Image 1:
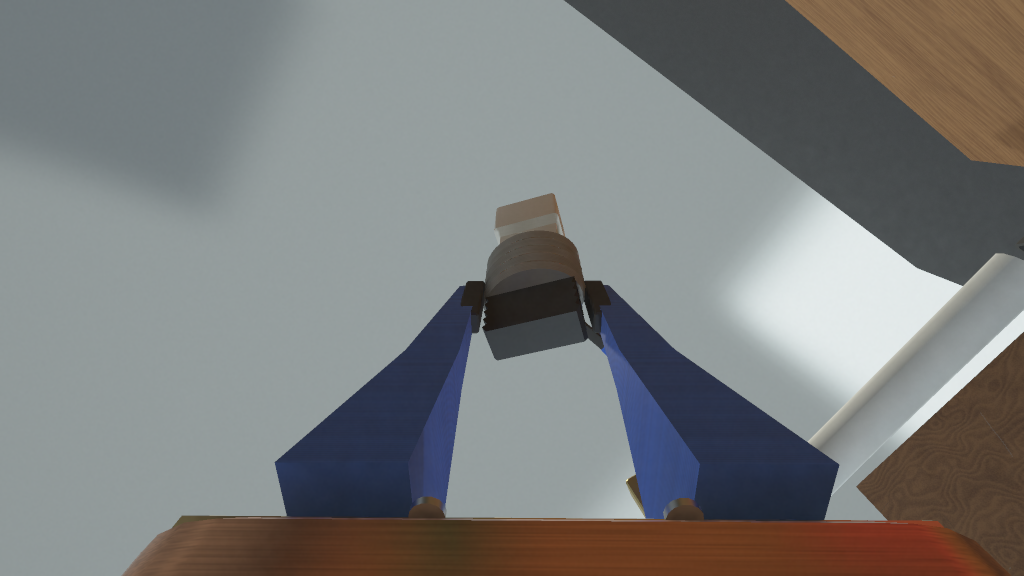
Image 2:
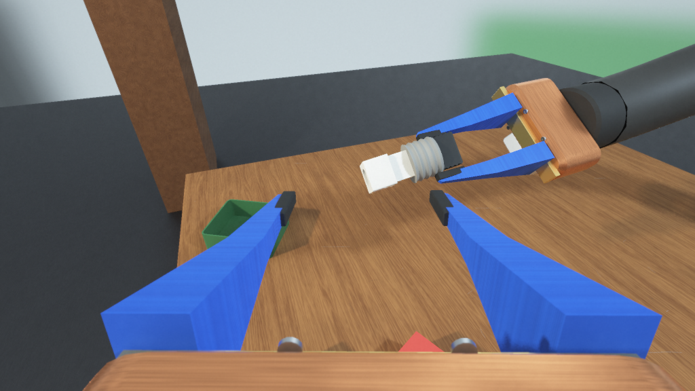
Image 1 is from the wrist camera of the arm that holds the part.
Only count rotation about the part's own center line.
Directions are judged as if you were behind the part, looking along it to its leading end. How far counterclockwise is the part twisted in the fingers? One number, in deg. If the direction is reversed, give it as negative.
15
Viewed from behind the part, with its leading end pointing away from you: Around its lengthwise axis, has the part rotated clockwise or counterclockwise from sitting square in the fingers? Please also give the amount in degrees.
counterclockwise, 15 degrees
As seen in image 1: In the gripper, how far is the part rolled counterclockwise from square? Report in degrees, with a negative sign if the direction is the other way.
15
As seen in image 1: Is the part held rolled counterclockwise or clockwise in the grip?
counterclockwise
